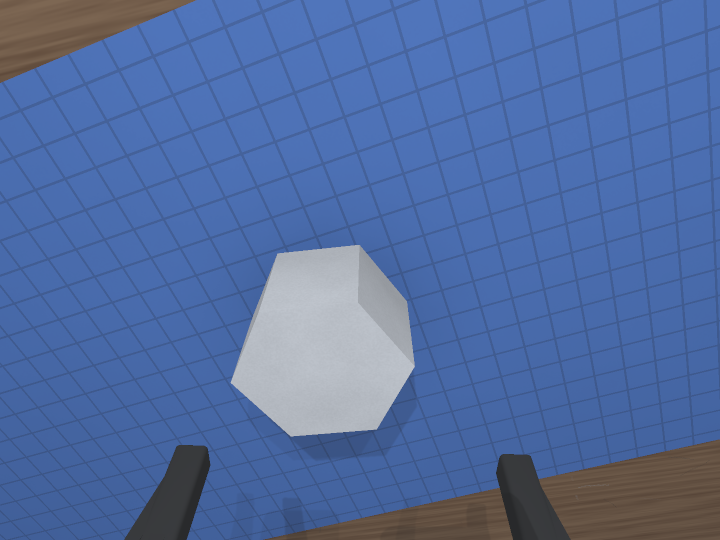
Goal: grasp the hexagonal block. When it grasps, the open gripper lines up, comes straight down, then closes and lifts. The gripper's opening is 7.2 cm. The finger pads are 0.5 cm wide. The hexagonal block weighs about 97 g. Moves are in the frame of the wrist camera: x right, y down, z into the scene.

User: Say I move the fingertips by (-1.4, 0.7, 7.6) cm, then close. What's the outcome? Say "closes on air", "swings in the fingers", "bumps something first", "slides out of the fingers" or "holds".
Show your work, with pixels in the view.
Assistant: Open fingertips: (227, 405) and (410, 411)
Their height above the table: 2.6 cm
Way in: clear.
The fingers overlap it by 1.5 cm from their tips.
They meet a corner or a slope.
That's too steep for friction to hold.
Answer: slides out of the fingers
